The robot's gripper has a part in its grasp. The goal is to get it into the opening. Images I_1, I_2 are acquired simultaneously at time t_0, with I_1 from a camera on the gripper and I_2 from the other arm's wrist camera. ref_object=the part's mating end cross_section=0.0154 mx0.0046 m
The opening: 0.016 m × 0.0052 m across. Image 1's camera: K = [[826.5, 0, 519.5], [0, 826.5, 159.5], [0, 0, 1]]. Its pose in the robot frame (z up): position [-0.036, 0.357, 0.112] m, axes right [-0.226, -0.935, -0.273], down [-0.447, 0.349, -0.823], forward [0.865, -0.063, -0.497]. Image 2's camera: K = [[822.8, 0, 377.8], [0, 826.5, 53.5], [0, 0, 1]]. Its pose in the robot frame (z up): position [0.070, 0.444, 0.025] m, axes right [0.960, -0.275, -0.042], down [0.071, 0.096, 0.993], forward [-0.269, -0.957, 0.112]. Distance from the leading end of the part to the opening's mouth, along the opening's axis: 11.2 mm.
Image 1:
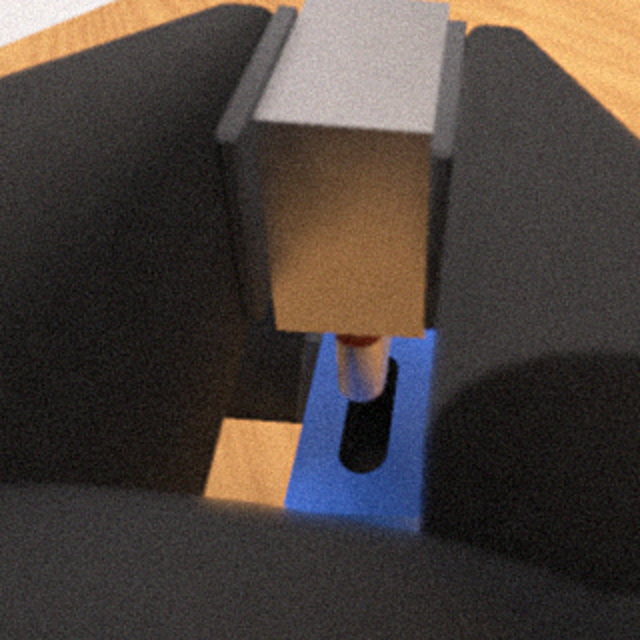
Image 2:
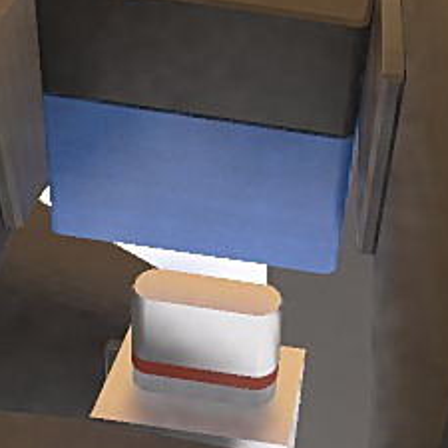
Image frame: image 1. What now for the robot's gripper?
It's lined up and straight, so slide it straight in.
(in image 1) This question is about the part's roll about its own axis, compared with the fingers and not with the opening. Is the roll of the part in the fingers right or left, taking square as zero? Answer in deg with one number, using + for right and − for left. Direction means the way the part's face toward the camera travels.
0
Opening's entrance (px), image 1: (370, 409)
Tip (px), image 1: (369, 342)
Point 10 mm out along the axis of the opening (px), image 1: (369, 350)
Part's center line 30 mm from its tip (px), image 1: (365, 99)
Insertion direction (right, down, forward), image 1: [-0.10, 0.79, 0.60]
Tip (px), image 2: (208, 291)
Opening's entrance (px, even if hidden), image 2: (211, 202)
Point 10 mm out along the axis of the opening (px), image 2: (208, 282)
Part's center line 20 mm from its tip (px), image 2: (202, 425)
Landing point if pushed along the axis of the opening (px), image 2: (211, 202)
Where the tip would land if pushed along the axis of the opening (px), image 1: (370, 409)
